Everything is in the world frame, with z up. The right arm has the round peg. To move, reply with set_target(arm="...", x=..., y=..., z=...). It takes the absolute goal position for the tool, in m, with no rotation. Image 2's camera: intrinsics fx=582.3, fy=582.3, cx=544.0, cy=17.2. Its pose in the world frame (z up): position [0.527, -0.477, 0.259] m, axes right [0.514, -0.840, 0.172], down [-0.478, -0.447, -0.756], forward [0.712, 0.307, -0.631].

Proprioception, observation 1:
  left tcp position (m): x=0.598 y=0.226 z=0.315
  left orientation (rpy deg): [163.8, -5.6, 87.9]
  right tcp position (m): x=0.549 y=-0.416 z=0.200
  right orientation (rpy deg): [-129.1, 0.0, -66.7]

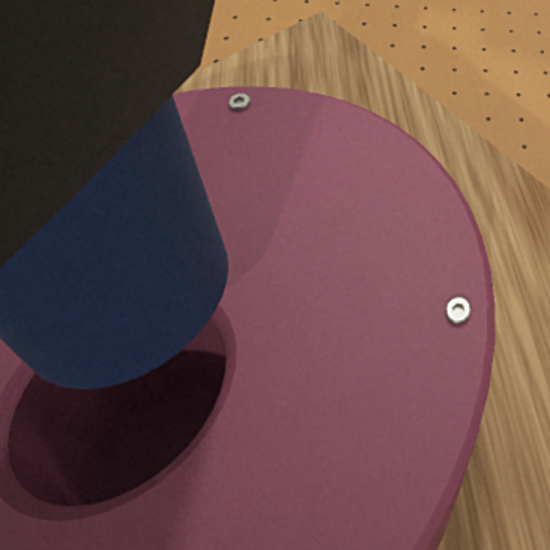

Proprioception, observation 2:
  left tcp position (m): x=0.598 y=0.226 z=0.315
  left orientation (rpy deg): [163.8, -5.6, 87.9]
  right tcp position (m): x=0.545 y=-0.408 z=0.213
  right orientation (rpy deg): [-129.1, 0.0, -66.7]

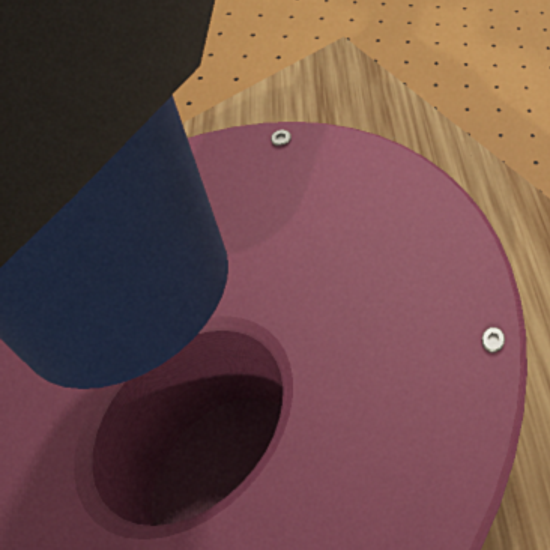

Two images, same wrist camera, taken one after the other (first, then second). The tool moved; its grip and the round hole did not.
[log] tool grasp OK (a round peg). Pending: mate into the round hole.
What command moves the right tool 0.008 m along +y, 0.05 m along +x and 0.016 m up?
set_target(arm="right", x=0.595, y=-0.400, z=0.229)

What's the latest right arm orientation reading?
[-129.1, 0.0, -66.7]

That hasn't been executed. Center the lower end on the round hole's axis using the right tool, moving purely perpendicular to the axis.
set_target(arm="right", x=0.541, y=-0.420, z=0.213)
